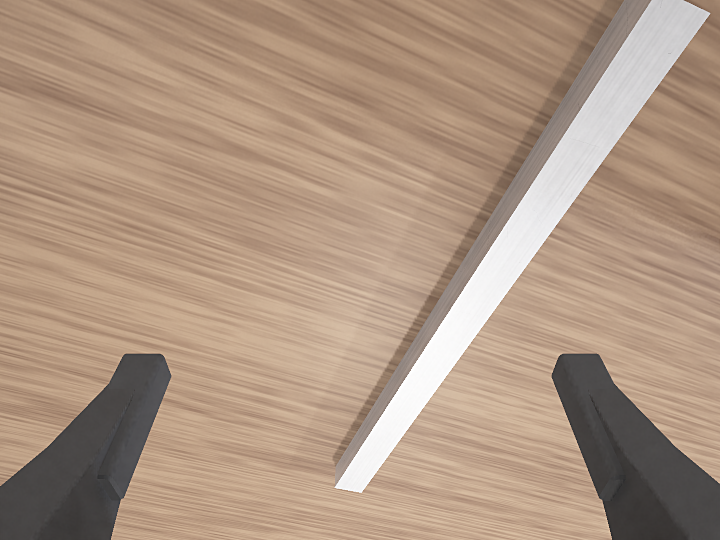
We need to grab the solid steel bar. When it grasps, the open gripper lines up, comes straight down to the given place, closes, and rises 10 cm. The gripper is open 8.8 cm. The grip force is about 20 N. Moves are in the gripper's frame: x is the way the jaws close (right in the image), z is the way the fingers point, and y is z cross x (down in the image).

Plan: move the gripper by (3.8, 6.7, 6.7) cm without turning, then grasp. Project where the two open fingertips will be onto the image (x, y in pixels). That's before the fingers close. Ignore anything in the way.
(346, 347) and (554, 347)

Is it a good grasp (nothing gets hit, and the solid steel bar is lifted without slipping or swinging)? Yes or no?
No
